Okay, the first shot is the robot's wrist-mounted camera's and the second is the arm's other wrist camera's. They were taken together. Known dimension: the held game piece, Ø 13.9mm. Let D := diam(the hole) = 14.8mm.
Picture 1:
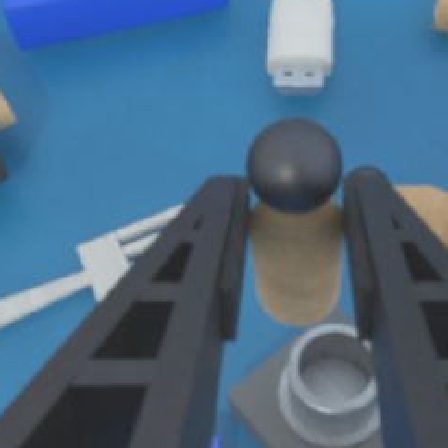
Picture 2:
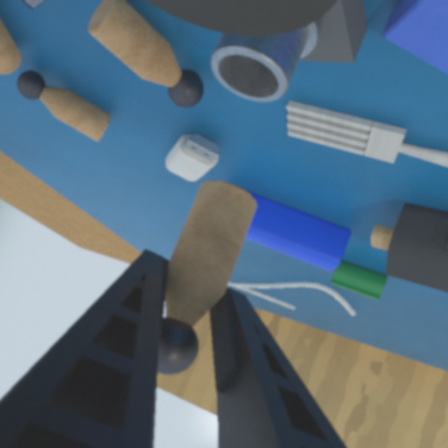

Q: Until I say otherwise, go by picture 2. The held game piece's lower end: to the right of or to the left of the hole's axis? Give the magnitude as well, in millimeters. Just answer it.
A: 6.8 mm right

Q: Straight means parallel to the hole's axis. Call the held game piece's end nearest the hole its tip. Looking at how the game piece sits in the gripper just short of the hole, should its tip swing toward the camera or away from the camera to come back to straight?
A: Its tip should swing 4.1° toward the camera.

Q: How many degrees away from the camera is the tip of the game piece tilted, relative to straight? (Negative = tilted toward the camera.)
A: 4.1°

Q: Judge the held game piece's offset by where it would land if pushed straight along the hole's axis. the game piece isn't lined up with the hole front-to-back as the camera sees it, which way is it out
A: back, away from the camera

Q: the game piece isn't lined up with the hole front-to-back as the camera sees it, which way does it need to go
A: forward, toward the camera

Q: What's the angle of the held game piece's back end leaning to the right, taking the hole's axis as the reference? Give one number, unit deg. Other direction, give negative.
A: 1.4
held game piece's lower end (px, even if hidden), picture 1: [298, 288]
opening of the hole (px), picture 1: [335, 365]
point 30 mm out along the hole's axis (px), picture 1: [343, 289]
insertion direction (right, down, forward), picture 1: [0.01, 0.59, 0.81]
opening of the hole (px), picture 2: [247, 77]
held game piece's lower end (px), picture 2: [229, 195]
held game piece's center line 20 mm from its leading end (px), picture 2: [197, 274]
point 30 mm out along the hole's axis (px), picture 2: [196, 193]
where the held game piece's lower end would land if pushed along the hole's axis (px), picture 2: [271, 96]
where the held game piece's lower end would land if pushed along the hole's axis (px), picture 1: [298, 354]

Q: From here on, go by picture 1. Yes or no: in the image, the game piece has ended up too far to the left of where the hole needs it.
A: Yes

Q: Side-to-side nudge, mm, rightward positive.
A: 7.4 mm
